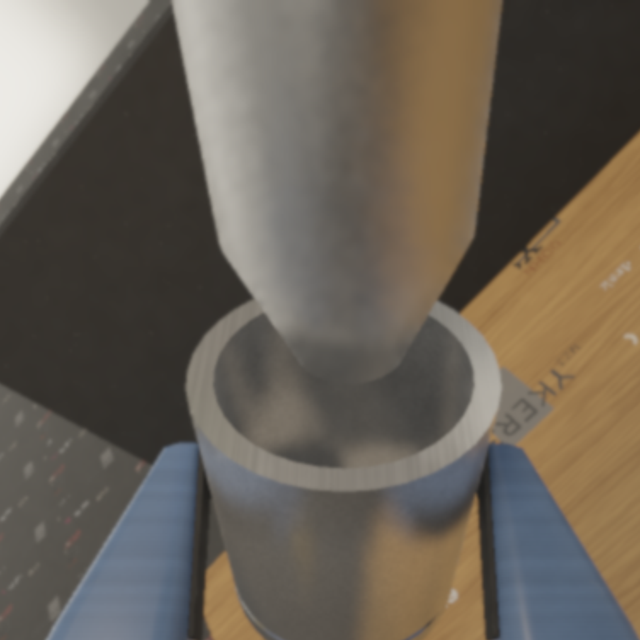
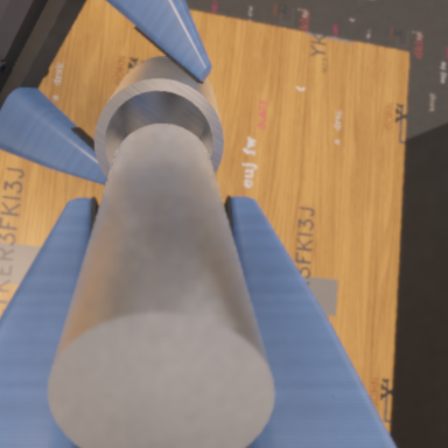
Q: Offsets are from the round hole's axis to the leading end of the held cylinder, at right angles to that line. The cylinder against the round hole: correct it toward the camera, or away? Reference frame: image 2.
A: toward the camera
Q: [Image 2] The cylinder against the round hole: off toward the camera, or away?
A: away
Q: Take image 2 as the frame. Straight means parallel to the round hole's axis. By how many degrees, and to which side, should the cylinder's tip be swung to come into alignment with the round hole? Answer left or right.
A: 3 degrees, right
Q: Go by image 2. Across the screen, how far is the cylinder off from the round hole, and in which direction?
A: 1.4 mm to the right
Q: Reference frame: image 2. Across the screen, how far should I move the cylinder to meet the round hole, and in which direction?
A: 1.4 mm to the left
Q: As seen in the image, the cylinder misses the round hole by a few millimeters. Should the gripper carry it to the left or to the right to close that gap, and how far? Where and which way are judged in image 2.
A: To the left, 1.4 mm
